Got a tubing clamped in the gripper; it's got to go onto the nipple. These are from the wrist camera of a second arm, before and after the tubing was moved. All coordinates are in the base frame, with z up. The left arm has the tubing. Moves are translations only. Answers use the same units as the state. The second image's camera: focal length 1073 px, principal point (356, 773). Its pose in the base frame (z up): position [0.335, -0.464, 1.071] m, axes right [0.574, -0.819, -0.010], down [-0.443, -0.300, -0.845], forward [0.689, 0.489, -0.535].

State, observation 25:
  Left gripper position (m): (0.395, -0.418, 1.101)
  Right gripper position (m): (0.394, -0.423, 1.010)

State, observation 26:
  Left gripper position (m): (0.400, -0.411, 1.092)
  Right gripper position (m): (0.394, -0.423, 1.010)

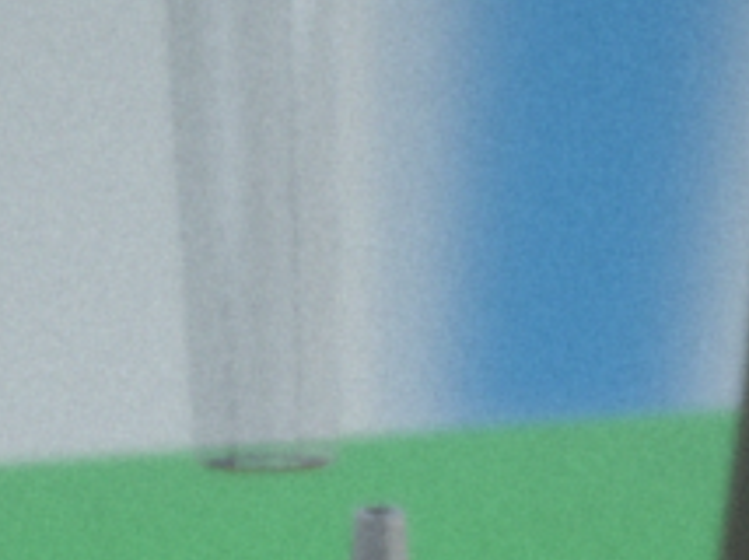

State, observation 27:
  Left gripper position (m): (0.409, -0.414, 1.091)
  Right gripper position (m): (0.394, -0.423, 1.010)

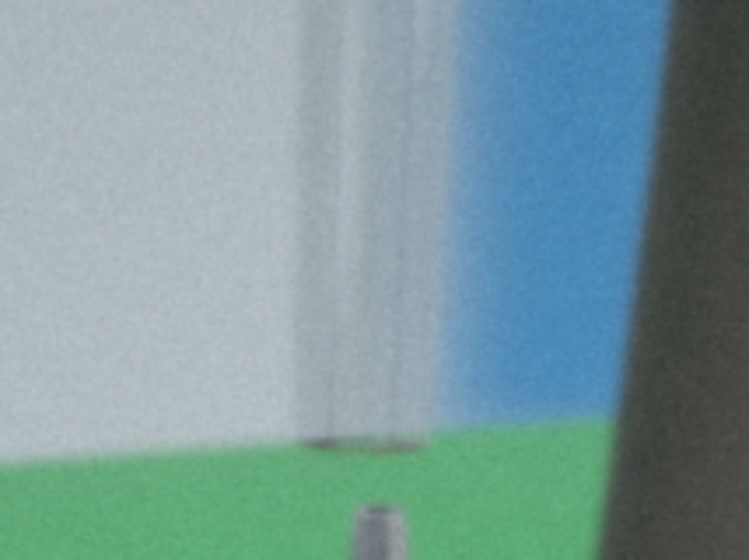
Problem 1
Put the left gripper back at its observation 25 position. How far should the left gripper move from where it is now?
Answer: (-0.014, -0.004, 0.010)
